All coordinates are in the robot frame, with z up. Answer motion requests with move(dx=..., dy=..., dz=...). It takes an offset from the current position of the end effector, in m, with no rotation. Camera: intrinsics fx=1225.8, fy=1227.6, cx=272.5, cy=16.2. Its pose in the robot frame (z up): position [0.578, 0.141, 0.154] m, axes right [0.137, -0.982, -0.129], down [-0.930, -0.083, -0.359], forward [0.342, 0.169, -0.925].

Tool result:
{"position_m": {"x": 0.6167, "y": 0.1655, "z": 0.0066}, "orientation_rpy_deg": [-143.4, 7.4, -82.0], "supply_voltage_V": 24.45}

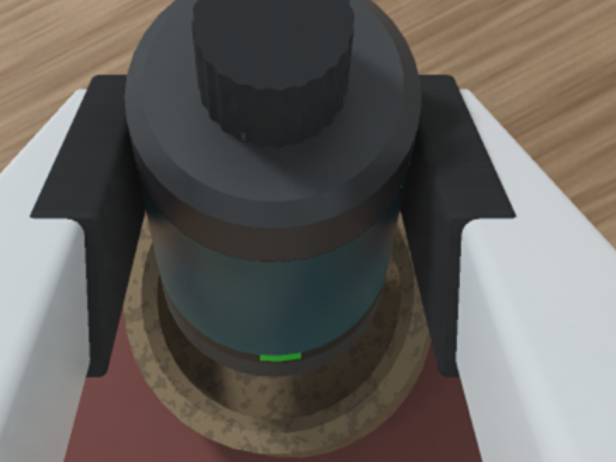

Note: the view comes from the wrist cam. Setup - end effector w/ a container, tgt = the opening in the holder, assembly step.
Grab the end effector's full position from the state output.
{"x": 0.6167, "y": 0.1655, "z": 0.0066}

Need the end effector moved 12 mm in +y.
move(dx=0.0000, dy=0.0120, dz=0.0000)
